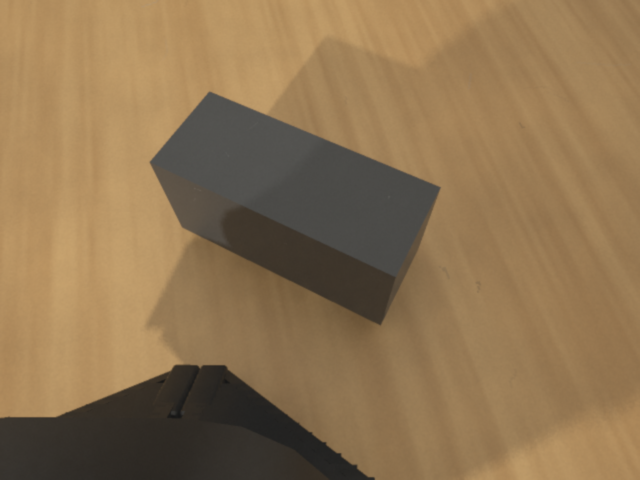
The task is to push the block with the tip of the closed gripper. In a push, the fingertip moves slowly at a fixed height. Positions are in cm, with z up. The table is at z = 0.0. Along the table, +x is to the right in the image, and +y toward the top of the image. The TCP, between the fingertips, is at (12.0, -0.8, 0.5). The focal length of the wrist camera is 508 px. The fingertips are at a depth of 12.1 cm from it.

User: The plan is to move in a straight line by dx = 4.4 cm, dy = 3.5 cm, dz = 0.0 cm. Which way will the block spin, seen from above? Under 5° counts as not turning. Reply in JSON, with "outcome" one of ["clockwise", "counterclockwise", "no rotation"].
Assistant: {"outcome": "counterclockwise"}

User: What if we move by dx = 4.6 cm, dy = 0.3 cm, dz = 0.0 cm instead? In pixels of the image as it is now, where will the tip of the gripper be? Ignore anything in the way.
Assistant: (395, 367)

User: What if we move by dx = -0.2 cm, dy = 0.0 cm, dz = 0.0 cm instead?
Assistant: (192, 381)
